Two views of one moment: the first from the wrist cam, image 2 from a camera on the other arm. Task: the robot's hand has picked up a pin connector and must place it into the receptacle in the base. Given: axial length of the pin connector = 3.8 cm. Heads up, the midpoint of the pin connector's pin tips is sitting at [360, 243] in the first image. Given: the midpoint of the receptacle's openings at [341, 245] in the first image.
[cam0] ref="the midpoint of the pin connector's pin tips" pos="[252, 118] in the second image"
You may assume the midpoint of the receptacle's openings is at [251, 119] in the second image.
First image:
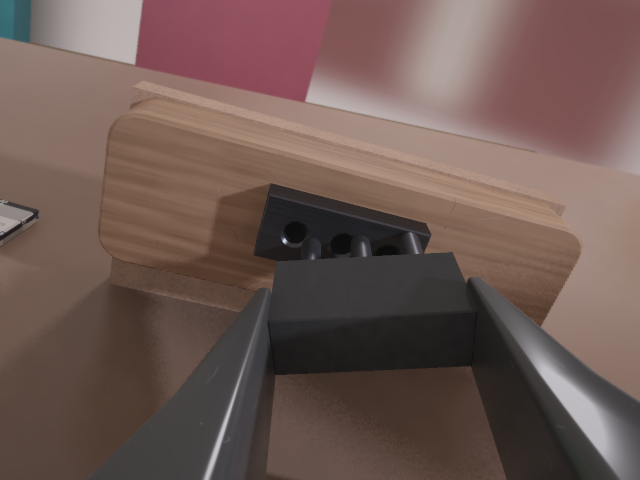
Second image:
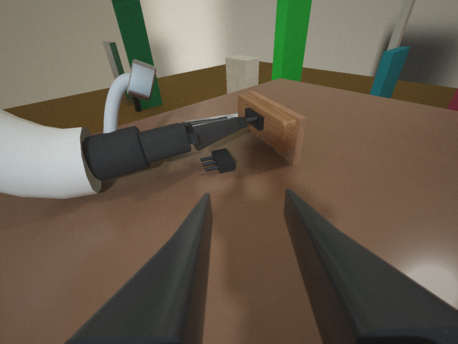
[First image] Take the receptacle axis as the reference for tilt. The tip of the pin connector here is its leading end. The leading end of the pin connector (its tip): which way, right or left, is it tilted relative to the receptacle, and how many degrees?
Right, 2°
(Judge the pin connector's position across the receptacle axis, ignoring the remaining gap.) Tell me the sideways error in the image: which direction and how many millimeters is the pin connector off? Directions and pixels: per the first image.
Right, 4.5 mm
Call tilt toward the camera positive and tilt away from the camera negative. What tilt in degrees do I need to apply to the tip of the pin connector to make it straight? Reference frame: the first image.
-2°
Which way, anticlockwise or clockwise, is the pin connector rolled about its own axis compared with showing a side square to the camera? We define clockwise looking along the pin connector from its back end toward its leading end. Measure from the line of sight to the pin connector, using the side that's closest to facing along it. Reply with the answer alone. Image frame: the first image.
Clockwise
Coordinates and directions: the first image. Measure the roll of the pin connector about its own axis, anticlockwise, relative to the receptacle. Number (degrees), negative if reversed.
19
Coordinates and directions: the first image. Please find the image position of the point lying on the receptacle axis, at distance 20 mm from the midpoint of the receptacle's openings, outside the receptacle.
[346, 288]
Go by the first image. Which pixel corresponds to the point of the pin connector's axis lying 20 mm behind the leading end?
[365, 289]
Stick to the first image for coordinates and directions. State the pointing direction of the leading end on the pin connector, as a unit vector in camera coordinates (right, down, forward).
[0.00, -0.48, 0.88]
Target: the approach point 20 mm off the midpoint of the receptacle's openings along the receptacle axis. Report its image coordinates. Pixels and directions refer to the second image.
[238, 121]
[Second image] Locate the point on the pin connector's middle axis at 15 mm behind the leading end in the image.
[242, 121]
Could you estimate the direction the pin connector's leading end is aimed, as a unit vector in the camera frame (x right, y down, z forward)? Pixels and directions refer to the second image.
[0.92, -0.30, 0.26]
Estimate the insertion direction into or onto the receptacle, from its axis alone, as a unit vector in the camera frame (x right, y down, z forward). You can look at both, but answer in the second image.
[0.92, -0.26, 0.30]
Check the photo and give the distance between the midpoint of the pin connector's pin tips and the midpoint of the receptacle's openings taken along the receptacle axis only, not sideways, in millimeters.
0.6 mm
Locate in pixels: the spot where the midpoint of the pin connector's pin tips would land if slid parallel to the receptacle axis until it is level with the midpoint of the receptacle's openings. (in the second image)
[252, 118]
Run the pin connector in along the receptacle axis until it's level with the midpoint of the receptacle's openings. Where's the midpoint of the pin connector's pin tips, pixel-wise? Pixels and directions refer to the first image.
[359, 242]
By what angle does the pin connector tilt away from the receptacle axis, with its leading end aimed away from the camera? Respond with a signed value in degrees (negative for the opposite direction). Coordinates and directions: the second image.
-2
